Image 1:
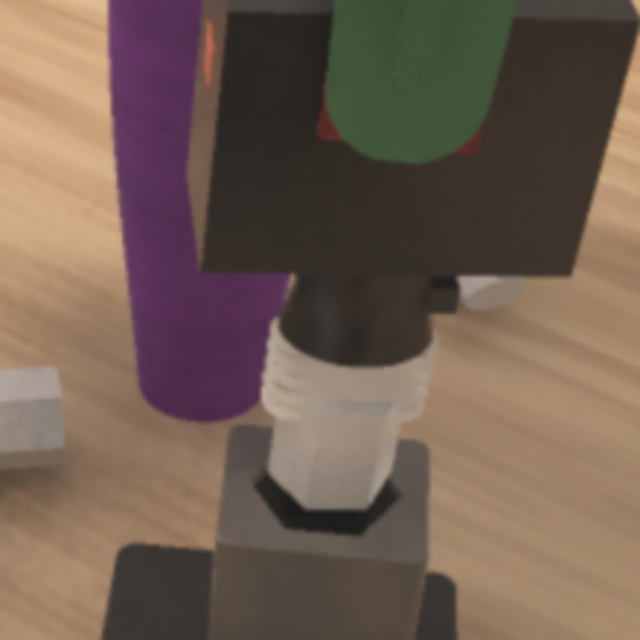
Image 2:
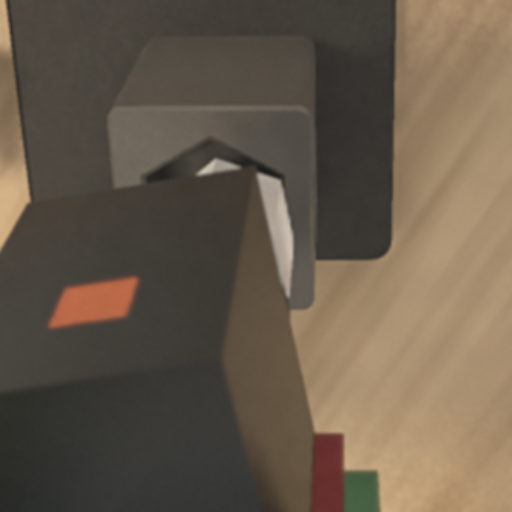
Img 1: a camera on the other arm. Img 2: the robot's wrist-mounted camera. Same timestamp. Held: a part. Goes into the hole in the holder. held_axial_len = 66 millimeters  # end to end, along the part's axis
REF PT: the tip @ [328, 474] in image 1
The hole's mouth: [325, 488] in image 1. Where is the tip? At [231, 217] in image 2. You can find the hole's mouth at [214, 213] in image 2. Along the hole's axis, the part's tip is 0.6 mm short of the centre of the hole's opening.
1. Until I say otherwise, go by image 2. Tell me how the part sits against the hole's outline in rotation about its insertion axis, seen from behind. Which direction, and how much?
Counterclockwise, 10 degrees
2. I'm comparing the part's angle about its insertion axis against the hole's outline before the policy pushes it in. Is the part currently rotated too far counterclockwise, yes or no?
Yes.
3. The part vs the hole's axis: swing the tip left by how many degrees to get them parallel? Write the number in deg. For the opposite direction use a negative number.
0
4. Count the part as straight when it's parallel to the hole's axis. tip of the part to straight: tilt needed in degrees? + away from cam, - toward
+2°
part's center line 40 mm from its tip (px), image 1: [379, 196]
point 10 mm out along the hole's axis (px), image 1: [334, 424]
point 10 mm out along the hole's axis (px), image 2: [206, 249]
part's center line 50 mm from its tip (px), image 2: [177, 485]
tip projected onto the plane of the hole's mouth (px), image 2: [231, 215]
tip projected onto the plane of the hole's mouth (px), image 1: [328, 478]
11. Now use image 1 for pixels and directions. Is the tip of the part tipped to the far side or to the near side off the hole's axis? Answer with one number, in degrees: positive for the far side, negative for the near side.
1
